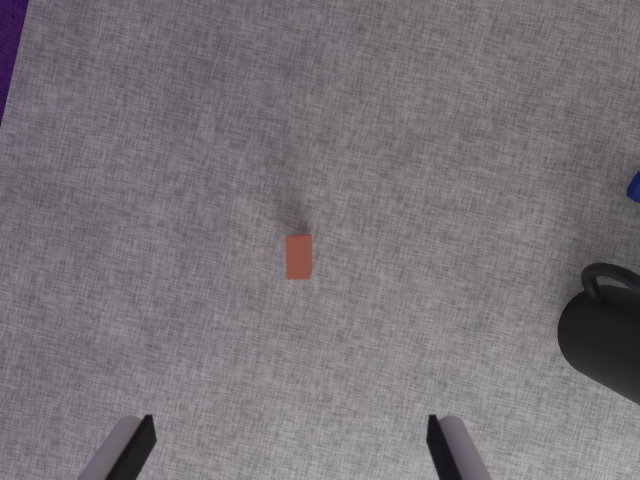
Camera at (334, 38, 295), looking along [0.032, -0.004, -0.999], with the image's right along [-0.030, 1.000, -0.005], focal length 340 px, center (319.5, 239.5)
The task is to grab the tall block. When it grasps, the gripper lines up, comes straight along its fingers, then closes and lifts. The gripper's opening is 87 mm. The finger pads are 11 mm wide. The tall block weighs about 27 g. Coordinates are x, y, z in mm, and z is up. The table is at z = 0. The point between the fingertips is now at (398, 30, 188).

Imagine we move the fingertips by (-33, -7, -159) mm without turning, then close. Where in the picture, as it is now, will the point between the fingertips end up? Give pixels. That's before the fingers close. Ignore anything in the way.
(301, 267)

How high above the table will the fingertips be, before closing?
28 mm

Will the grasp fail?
No
